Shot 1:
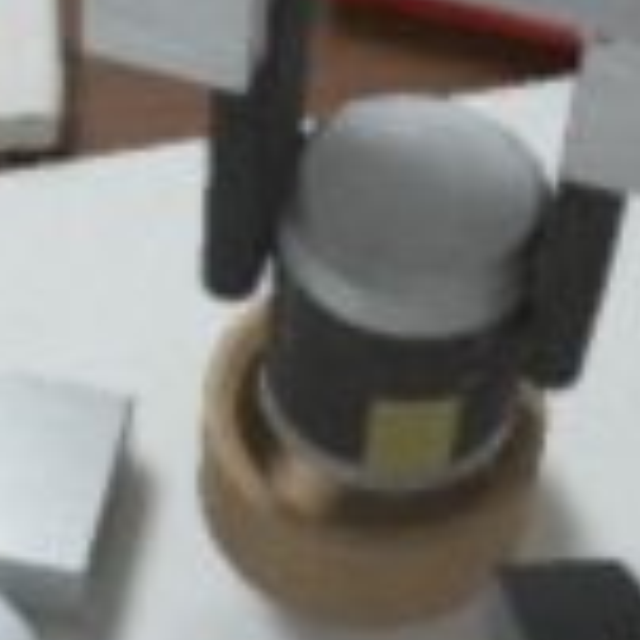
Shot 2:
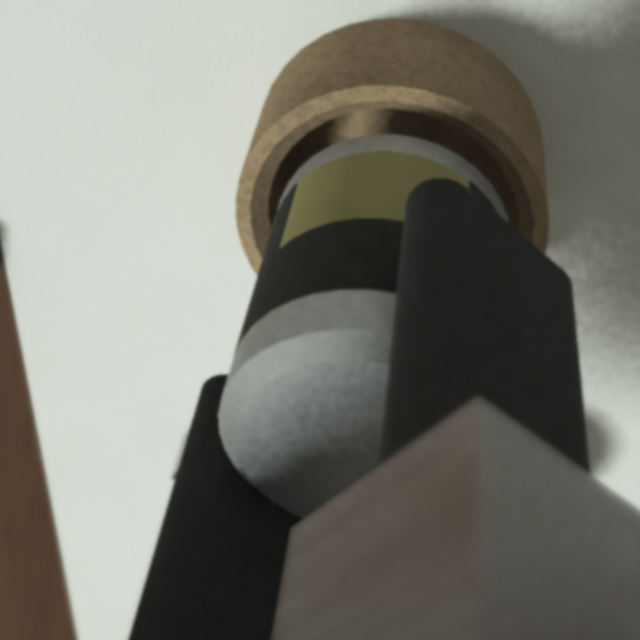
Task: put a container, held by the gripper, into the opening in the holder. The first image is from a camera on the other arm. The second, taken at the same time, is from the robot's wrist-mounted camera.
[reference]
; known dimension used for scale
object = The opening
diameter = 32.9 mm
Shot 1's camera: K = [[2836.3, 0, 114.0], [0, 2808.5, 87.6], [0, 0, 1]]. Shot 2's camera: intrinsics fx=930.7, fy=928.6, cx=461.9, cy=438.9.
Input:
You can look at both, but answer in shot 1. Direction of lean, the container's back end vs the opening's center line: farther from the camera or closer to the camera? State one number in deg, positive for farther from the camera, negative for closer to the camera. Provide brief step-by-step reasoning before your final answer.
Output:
If it were straight, the container would be seen about 36° from end-on
It's seen about 37° from end-on
Its back end leans 37 - 36 = 1° farther from the camera, so its leading end points closer to the camera
So: 1

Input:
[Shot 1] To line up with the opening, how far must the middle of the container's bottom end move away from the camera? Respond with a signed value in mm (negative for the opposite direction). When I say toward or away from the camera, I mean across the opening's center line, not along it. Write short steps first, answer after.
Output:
Shot 1: leading end at [385, 397], opening at [374, 403]
Shot 2: leading end at [395, 232], opening at [392, 233]
Let g be the gap along the axis, d the offset away from shot 1's camera, and s the offset to the right in shot 1
s ≈ 1.2 mm
In shot 1 it looks 1.0 mm out along the axis: 0.58 g + 0.81 d = 1.0
In shot 2 it looks -0.2 mm out along the axis: 0.58 g - 0.36 d - 0.73 s = -0.2
Solving: g = 1.3 mm, d = 0.3 mm
So: -0.3
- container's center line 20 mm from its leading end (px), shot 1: [401, 292]
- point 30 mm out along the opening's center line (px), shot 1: [396, 247]
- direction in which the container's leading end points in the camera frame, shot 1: [-0.02, 0.68, 0.74]
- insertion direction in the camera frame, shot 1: [-0.01, 0.66, 0.75]
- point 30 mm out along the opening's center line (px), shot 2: [373, 395]
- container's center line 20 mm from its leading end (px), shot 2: [381, 333]
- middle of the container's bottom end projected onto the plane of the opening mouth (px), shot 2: [395, 226]
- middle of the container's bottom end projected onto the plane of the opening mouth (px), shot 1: [384, 403]
